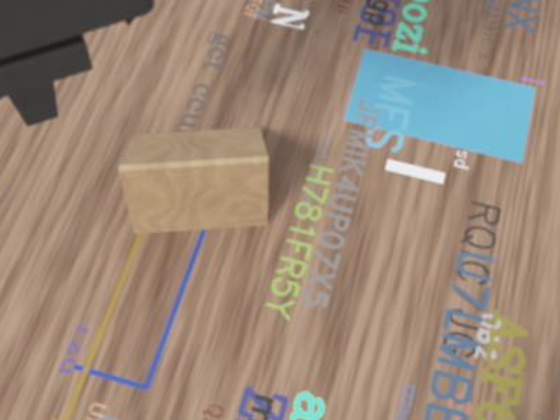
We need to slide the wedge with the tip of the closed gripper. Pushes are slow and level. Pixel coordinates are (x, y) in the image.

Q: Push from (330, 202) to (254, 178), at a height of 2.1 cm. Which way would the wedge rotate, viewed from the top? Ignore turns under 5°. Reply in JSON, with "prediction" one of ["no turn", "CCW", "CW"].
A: {"prediction": "no turn"}
